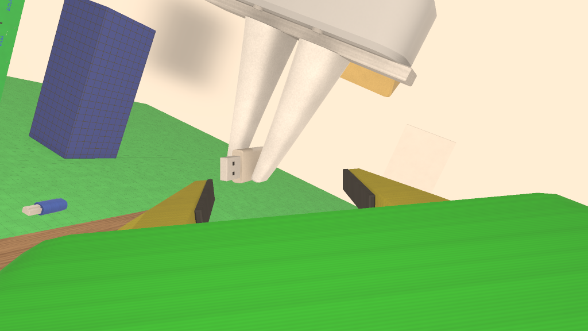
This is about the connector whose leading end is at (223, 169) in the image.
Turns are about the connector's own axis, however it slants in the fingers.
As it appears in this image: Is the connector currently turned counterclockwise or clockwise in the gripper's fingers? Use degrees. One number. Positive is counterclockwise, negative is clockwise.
22.8
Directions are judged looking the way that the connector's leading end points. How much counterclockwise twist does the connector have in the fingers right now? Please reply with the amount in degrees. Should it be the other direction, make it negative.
-22.8
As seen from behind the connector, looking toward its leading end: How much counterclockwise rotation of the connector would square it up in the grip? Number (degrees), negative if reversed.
22.8
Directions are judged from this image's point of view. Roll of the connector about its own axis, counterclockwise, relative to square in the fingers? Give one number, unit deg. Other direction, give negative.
22.8
